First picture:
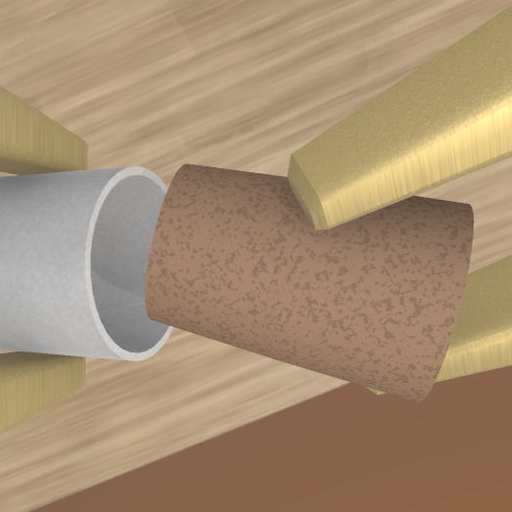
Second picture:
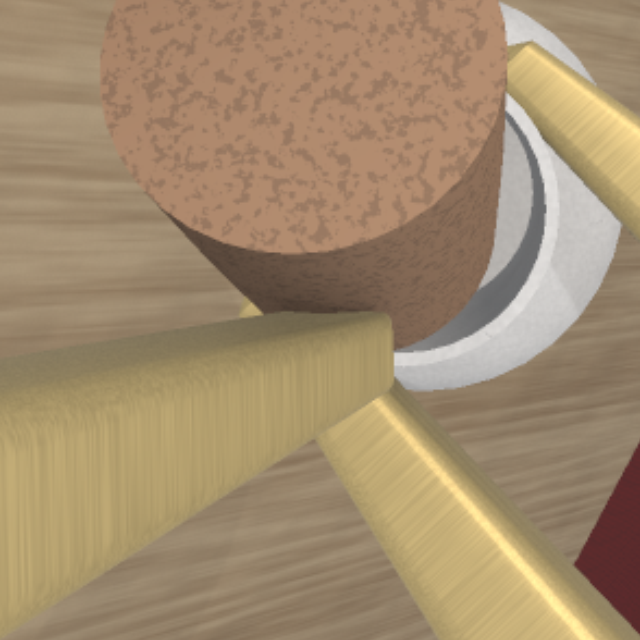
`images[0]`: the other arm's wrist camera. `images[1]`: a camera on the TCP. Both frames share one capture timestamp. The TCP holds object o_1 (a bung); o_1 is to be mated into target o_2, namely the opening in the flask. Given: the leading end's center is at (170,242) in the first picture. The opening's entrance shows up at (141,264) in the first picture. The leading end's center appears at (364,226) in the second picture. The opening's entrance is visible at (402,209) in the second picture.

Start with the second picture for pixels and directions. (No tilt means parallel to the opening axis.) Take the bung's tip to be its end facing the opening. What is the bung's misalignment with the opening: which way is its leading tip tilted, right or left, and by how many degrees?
Right, 2 degrees
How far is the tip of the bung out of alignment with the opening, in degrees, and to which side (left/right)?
2 degrees, right
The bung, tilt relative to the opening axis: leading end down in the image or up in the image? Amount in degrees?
Down, 21°
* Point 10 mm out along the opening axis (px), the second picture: (397,214)
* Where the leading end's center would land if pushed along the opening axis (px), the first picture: (145,243)
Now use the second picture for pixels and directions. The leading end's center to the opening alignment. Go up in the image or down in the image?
Up
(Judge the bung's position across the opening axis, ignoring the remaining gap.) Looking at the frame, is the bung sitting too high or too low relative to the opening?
Too low
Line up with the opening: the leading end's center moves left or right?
Right
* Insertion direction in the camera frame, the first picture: [-0.86, -0.02, 0.52]
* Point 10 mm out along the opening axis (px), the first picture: (194,264)
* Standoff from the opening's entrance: 4.9 mm
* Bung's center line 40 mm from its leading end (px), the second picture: (310,74)
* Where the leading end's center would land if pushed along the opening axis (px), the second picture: (368,223)
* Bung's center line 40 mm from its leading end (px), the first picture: (417,298)
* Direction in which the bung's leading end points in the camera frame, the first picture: [-0.94, -0.23, 0.24]
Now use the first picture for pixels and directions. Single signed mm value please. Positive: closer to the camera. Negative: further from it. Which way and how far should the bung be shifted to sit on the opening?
1.5
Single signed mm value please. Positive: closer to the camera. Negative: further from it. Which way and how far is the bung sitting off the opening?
-1.5
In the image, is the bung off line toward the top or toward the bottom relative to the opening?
Toward the top
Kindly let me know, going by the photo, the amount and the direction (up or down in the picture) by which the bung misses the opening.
Up, 3.6 mm
